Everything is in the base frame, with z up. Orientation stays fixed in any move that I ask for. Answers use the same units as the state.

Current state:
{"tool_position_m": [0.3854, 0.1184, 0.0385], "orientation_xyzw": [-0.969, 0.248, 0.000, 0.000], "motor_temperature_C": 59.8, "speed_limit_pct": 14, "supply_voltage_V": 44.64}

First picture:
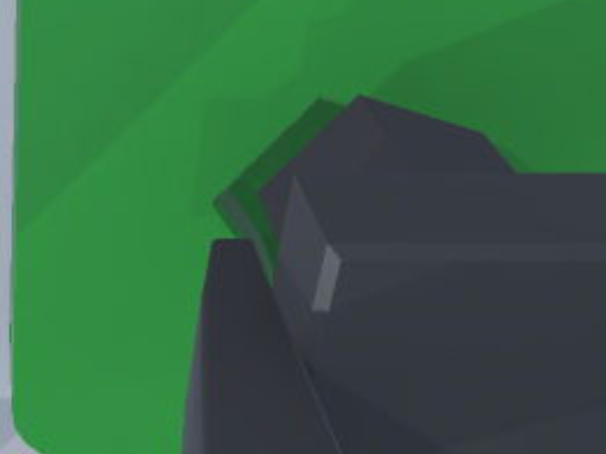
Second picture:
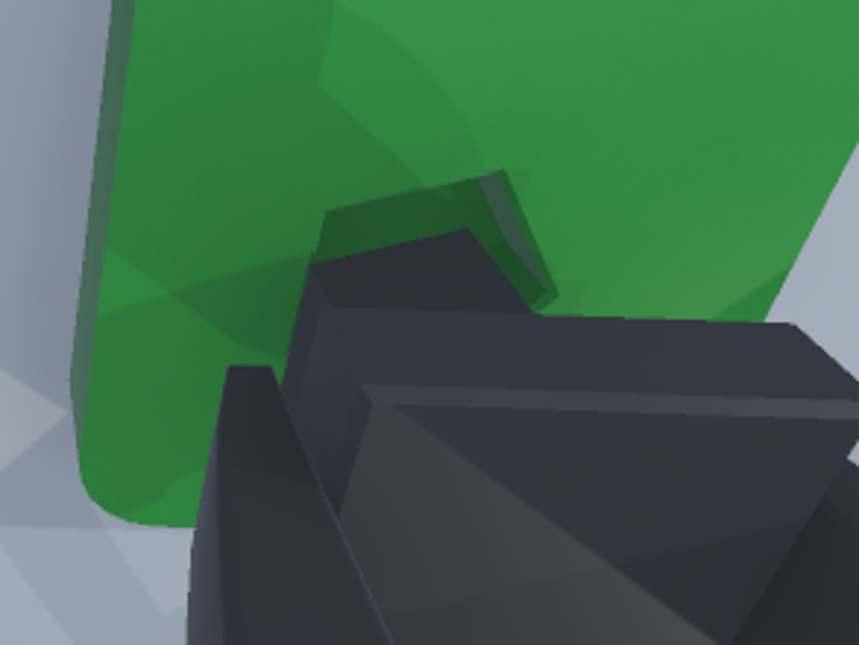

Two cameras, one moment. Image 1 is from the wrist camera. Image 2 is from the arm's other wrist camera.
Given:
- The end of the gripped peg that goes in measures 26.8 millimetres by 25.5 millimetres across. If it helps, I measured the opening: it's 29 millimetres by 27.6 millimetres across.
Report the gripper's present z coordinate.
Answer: 0.0385 m
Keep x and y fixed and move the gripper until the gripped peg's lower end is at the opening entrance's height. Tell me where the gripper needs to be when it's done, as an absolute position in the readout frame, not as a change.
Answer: [0.3854, 0.1184, 0.0368]
